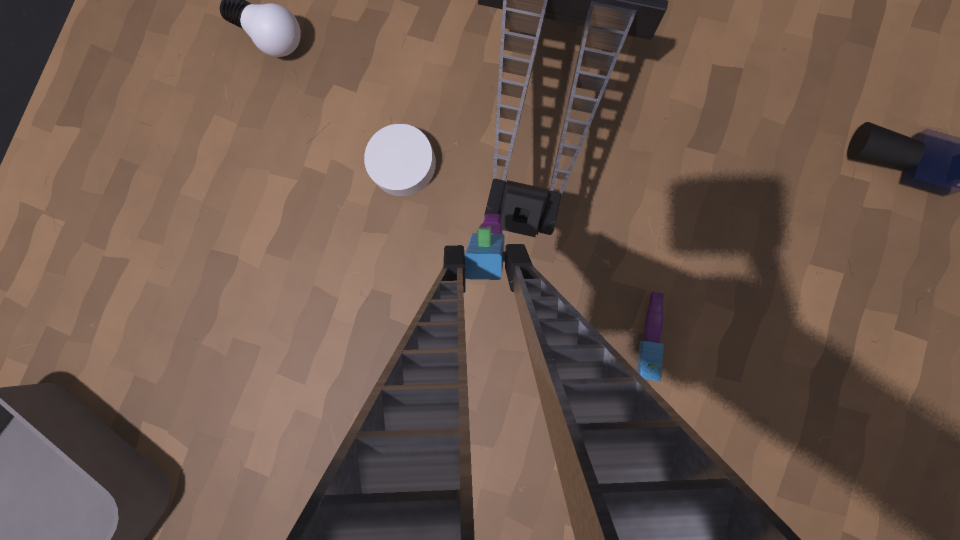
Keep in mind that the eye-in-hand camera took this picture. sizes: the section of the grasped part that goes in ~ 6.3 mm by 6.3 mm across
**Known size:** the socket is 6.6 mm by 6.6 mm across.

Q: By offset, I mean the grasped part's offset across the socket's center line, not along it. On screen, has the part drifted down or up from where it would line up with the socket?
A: Up

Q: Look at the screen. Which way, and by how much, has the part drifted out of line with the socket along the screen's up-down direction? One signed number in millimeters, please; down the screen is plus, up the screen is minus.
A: -2.7 mm

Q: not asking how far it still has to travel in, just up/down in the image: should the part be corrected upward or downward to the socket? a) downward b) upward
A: a

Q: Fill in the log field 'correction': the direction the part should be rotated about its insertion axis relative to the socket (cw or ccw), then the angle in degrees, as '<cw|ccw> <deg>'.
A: cw 12

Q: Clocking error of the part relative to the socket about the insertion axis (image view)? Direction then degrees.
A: CCW 12 deg

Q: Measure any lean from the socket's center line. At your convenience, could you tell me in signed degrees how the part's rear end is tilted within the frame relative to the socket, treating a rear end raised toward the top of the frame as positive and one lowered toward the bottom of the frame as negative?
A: -2°

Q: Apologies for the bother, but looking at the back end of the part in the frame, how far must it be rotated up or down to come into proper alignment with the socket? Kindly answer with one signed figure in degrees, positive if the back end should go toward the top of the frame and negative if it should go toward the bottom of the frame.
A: +2°

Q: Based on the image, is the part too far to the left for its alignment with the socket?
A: Yes

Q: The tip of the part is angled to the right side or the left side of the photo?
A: It is angled to the left side.

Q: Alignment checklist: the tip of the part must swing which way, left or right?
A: right

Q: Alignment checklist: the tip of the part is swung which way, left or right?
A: left
